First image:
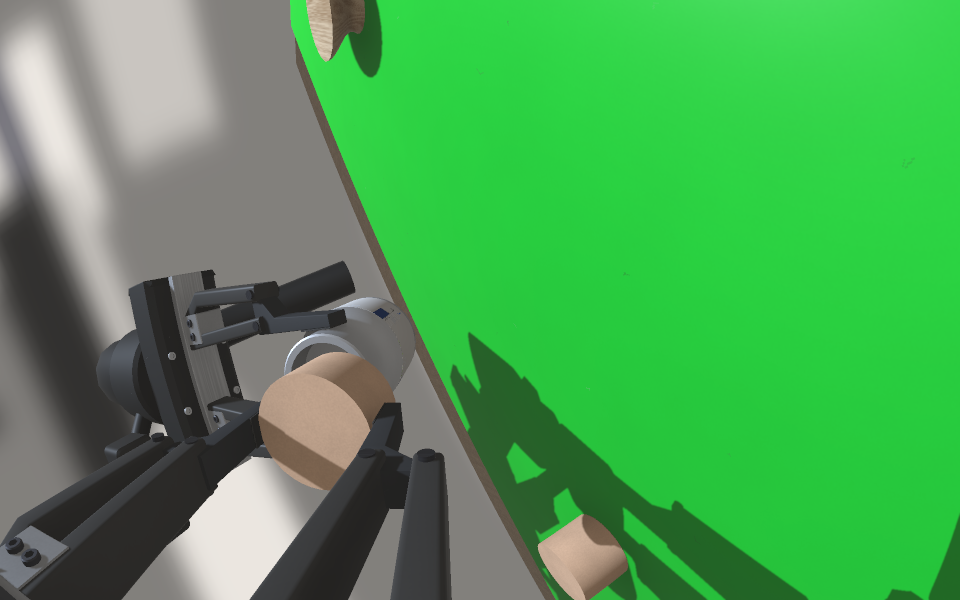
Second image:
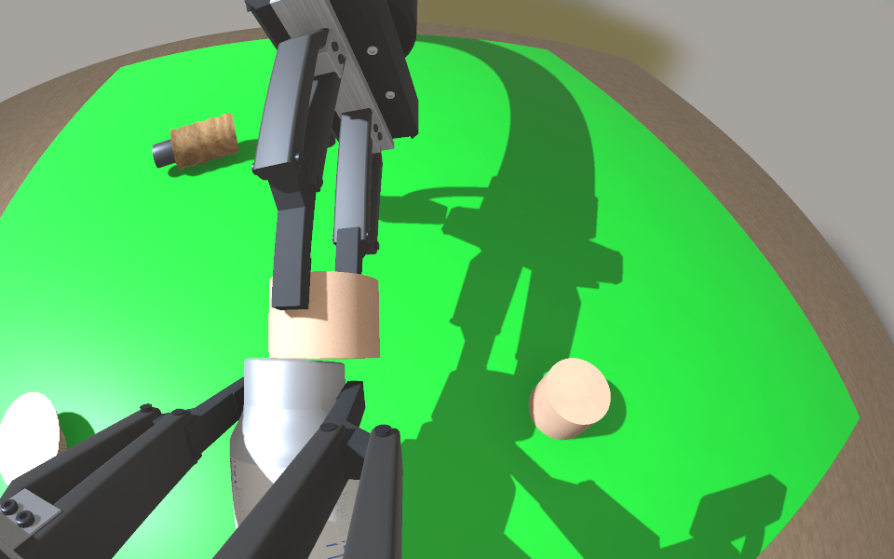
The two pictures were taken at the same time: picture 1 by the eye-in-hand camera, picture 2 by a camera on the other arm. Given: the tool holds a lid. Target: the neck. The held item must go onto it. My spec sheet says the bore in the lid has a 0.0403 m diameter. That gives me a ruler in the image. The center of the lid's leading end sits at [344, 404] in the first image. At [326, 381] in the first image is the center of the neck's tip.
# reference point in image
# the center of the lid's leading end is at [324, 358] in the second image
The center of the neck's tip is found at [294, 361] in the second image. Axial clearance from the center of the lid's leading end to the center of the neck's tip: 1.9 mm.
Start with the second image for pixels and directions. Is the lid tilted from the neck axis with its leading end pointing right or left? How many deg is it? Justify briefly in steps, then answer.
Leading end at [324, 358]
20 mm back along its center line: [323, 307]
If it were straight, that would be at [325, 307]
The difference has a component of 2.0 px left
At about 2.49 px/mm, that's 2.0 / 2.49 = 0.8 mm
Its tail end leans asin(0.8 / 20) = 2° that way, so its leading end points right
Answer: Right, 2°
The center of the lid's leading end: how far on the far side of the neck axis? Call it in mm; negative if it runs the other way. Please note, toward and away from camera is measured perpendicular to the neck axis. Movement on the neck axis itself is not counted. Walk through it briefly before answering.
The second image: leading end at [324, 358], neck at [294, 361]
The first image: leading end at [344, 404], neck at [326, 381]
Let g be the gap along the axis, d the offset away from the second image's camera, and s the offset to the right in the second image
s ≈ 11.6 mm
In the second image it looks 1.8 mm out along the axis: 1.0 g - 0.04 d = 1.8
In the first image it looks 0.7 mm out along the axis: 0.46 g - 0.87 d + 0.15 s = 0.7
Solving: g = 1.9 mm, d = 2.2 mm
Answer: 2.2
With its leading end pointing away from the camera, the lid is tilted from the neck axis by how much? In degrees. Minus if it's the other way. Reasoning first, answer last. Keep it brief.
Leading end at [324, 358]
20 mm back along its center line: [323, 307]
If it were straight, that would be at [325, 307]
The difference has a component of 0.7 px toward the camera
At about 0.47 px/mm, that's 0.7 / 0.47 = 1.5 mm
Its tail end leans asin(1.5 / 20) = 4° that way, so its leading end points away from the camera
Answer: 4
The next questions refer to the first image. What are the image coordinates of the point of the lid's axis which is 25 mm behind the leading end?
[318, 429]
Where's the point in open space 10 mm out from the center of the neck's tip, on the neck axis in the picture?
[317, 389]
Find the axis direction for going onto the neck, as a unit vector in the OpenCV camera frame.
[0.01, -0.13, 0.99]
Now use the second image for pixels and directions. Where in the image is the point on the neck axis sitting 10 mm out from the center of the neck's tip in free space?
[295, 335]
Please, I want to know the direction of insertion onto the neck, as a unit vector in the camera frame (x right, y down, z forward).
[0.02, 0.97, -0.24]
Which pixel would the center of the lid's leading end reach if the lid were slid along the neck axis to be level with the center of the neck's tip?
[324, 363]
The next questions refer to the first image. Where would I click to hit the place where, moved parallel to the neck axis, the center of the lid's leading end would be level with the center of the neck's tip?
[346, 403]
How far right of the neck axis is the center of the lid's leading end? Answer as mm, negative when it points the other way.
7.8
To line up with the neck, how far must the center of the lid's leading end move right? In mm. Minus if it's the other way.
-7.8
